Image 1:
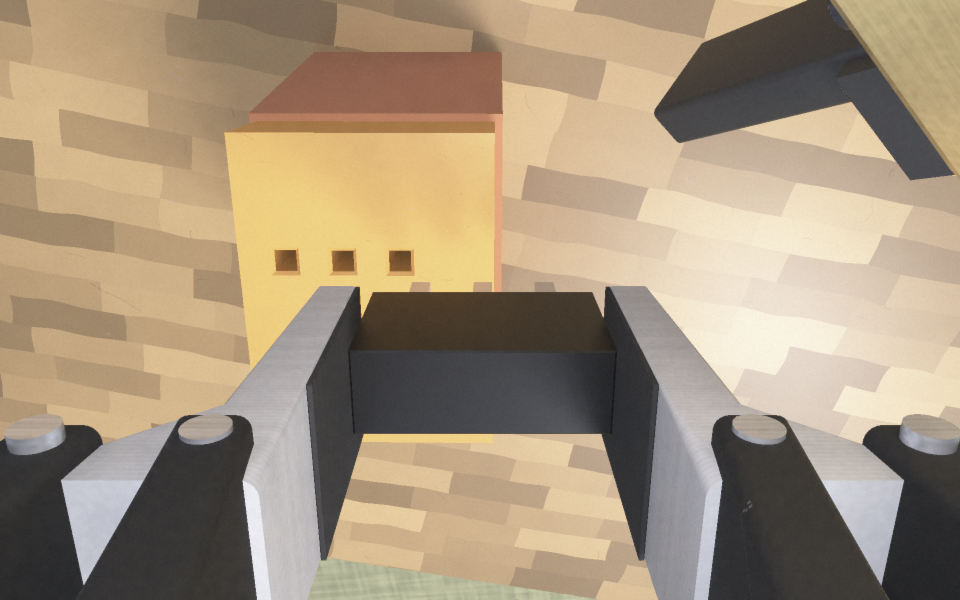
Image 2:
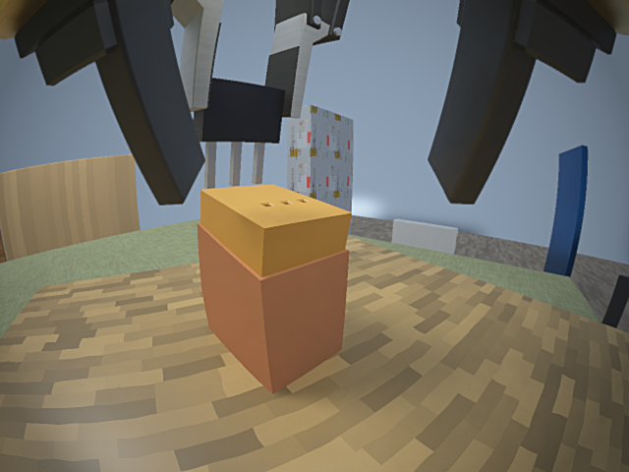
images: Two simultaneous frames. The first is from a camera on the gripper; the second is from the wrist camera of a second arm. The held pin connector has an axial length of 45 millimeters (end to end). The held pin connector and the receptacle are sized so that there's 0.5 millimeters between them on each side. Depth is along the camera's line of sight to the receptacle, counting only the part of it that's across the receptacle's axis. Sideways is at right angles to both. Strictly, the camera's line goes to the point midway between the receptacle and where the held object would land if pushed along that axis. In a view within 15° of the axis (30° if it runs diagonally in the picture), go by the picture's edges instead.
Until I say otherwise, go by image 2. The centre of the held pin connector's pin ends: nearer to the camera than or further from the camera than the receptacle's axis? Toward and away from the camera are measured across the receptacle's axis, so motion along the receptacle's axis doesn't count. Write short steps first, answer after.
Image 2: leading end at [234, 185], receptacle at [286, 202]
Image 1: leading end at [482, 290], receptacle at [342, 261]
Let g be the gap along the axis, d the offset away from image 2's camera, and s the offset to the right in image 2
s ≈ -25.9 mm
In image 2 it looks 5.6 mm out along the axis: 0.97 g + 0.25 d + 0.03 s = 5.6
In image 1 it looks -10.6 mm out along the axis: 0.34 g + 0.94 d + 0.03 s = -10.6
Solving: g = 10.2 mm, d = -14.1 mm
So: nearer

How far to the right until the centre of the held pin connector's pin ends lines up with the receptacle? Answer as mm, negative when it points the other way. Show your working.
Leading end at [234, 185], receptacle at [286, 202]
Gap along the axis ≈ 10.1 mm
Pushed straight in, it lands at [233, 206]
Its miss has a component of 52.8 px to the left
Scale that way ≈ 2.04 px/mm
Offset = 52.8 / 2.04 = 25.9 mm
So: +25.9

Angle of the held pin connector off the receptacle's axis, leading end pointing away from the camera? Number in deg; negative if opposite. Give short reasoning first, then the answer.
If it were straight, the held pin connector would be seen about 79° from end-on
It's seen about 78° from end-on
Its tail end leans 79 - 78 = 1° nearer to the camera, so its leading end points further from the camera
So: +1
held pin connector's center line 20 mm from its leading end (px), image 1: [482, 328]
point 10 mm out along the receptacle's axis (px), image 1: [332, 276]
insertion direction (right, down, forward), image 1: [0.02, -0.33, 0.94]
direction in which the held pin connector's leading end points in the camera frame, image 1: [0.00, -0.33, 0.94]
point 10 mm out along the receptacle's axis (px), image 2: [288, 183]
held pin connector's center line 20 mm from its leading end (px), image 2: [236, 140]
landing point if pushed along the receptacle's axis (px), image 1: [483, 275]

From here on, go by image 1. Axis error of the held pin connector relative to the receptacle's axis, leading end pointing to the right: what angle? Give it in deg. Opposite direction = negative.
-1
